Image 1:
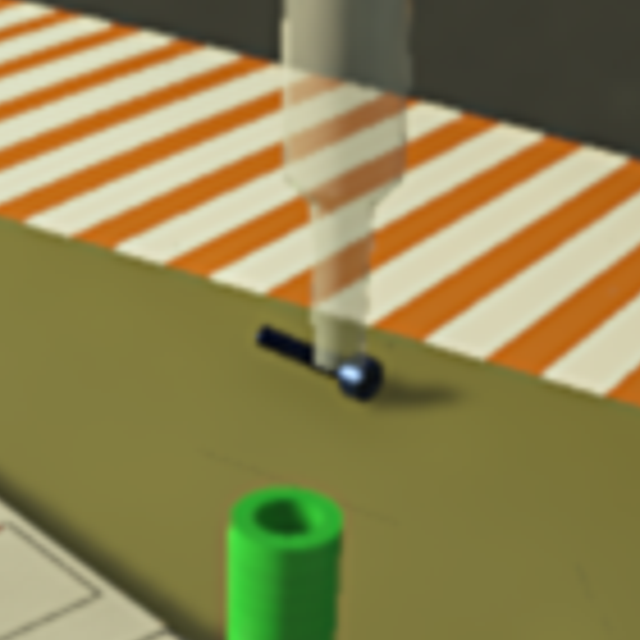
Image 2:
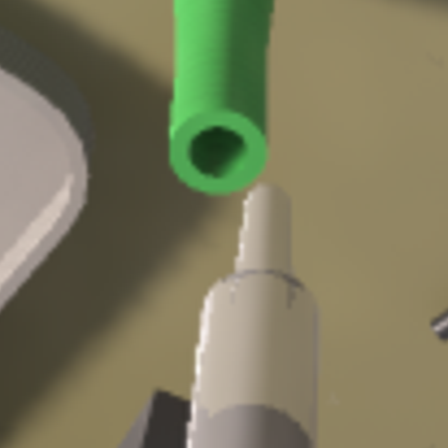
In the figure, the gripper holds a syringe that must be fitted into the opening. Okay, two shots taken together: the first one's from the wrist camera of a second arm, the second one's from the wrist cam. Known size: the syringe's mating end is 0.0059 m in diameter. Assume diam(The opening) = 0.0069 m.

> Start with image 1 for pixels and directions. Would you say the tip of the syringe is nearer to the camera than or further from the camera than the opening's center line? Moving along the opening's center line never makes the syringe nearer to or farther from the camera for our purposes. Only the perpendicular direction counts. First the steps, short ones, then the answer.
Image 1: tip at (339, 359), opening at (286, 516)
Image 2: tip at (269, 202), opening at (217, 152)
Let g be the gap along the axis, d the offset away from image 1's camera, and s the offset to the right in image 1
s ≈ 4.3 mm
In image 1 it looks 15.4 mm out along the axis: 0.84 g + 0.54 d - 0.01 s = 15.4
In image 2 it looks 5.1 mm out along the axis: 0.53 g - 0.81 d + 0.25 s = 5.1
Solving: g = 15.2 mm, d = 5.0 mm
Answer: further
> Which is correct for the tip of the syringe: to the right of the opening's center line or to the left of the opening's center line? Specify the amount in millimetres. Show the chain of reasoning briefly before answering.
Tip at (339, 359), opening at (286, 516)
Gap along the axis ≈ 15.2 mm
Pushed straight in, it lands at (331, 492)
Its miss has a component of 43.4 px to the right
Scale that way ≈ 9.99 px/mm
Offset = 43.4 / 9.99 = 4.3 mm
Answer: 4.3 mm right
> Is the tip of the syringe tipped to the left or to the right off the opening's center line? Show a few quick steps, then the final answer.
Tip at (339, 359)
30 mm back along its center line: (346, 63)
If it were straight, that would be at (359, 62)
The difference has a component of 12.6 px to the left
At about 11.19 px/mm, that's 12.6 / 11.19 = 1.1 mm
Its back end leans asin(1.1 / 30) = 2° that way, so its tip points to the right
Answer: right
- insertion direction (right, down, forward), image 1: [-0.09, 0.88, 0.46]
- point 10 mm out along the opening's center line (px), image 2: (215, 200)
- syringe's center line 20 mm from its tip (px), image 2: (261, 319)
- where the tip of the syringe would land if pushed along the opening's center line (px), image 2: (268, 128)
